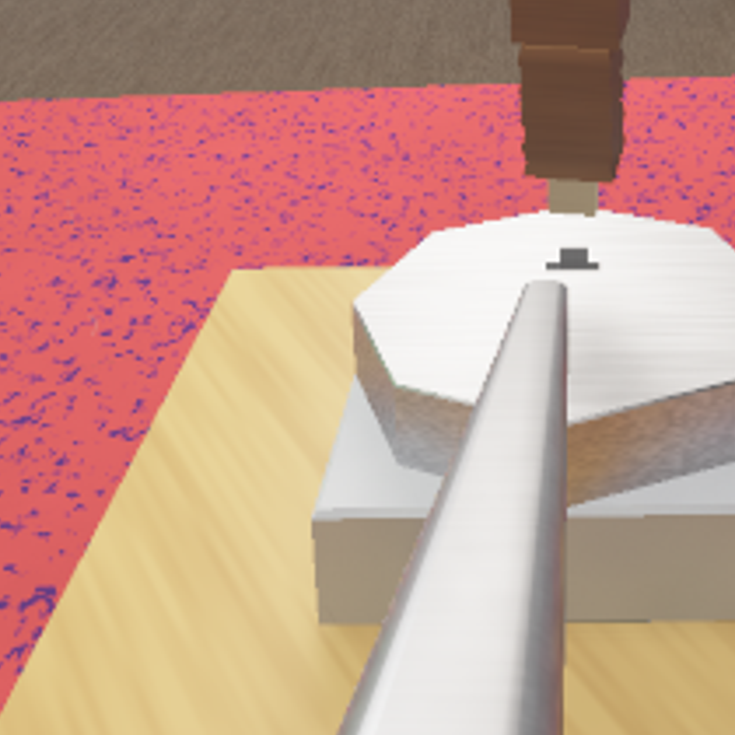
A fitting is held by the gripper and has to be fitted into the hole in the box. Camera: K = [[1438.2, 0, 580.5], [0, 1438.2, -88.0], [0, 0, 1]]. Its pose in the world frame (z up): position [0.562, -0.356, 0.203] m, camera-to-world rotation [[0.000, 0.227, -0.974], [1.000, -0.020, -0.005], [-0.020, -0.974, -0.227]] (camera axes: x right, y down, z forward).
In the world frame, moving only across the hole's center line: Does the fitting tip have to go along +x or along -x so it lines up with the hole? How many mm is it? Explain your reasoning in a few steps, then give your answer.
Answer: Move right ≈ -0.7 mm, along [-0.01, 1.00, 0.00]
Move farther from the camera ≈ 2.0 mm, along [-1.00, -0.01, 0.00]
x: -0.7 × -0.01 + 2.0 × -1.0 = -2.0 mm
Answer: 2.0 mm -x

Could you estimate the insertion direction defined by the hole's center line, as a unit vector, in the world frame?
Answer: [0.00, 0.00, -1.00]

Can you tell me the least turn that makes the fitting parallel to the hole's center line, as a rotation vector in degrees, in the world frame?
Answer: [0, -10, 0]

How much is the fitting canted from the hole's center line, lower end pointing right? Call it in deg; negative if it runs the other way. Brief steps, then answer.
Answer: Lower end at (576, 201)
30 mm back along its center line: (572, 46)
If it were straight, that would be at (573, 33)
The difference has a component of 1.3 px left
At about 6.09 px/mm, that's 1.3 / 6.09 = 0.2 mm
Its back end leans asin(0.2 / 30) = 0° that way
Answer: 0

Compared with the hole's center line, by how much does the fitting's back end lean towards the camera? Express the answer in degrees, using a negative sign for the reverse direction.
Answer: 10

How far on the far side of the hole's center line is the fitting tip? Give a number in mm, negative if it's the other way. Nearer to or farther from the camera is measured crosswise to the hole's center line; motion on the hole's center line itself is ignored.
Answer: -2.0
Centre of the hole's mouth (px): (573, 258)
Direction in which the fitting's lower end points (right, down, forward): [0.02, 0.92, 0.39]
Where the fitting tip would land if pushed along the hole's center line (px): (578, 264)
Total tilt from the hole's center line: 10°
